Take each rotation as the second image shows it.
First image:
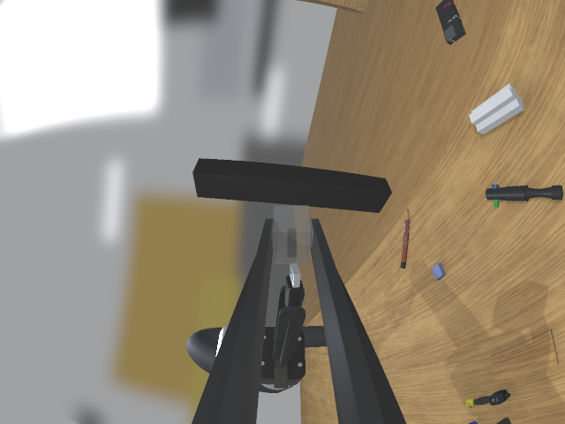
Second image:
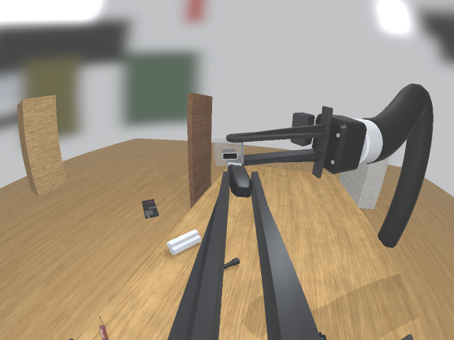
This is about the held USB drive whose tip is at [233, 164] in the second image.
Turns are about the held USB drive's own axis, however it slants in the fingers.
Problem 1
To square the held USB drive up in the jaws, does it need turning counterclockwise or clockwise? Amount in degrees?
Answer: counterclockwise, 11°
